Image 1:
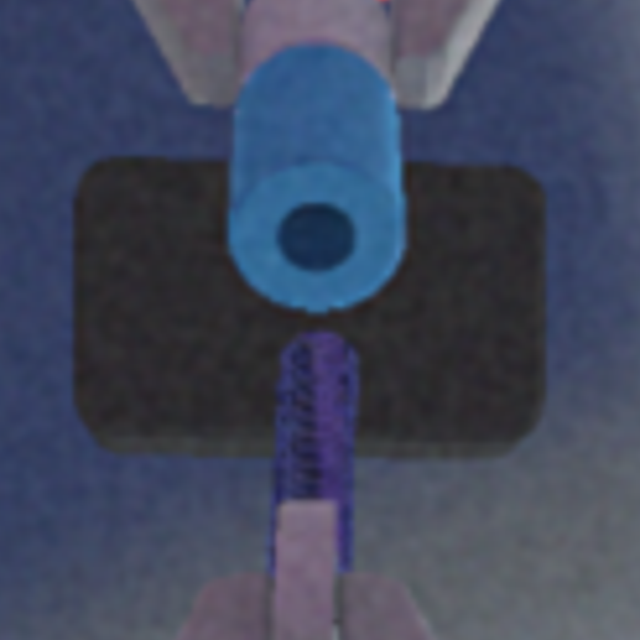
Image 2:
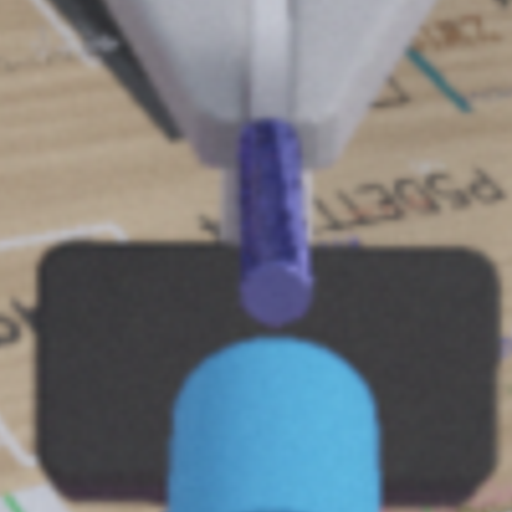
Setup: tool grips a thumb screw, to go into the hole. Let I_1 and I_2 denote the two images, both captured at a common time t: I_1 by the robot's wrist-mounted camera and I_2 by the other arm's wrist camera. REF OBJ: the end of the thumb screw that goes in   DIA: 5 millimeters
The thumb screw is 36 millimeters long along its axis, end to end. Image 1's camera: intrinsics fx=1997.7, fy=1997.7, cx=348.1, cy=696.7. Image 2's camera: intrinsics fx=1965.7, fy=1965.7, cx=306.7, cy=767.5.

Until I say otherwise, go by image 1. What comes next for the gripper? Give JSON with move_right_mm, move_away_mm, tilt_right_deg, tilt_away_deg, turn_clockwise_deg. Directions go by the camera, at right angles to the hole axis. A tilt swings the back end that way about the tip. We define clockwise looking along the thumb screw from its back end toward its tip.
{"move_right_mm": 0.0, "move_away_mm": 1.7, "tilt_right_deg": 2, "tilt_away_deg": 1, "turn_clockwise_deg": 0}
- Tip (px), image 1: [318, 361]
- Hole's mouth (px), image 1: [316, 237]
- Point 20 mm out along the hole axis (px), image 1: [318, 404]
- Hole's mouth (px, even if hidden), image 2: [274, 422]
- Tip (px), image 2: [275, 295]
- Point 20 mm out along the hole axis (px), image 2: [275, 256]
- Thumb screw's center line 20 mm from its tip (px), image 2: [269, 161]
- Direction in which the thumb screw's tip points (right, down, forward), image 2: [0.04, 0.69, -0.72]
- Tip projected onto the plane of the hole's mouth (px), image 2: [274, 444]
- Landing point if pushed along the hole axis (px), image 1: [317, 217]
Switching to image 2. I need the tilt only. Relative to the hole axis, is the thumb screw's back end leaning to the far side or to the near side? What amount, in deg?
1 degree to the far side
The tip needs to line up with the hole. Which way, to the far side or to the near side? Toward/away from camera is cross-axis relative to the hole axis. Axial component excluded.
Near side
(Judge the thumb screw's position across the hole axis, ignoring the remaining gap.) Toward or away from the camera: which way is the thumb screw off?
Away from the camera
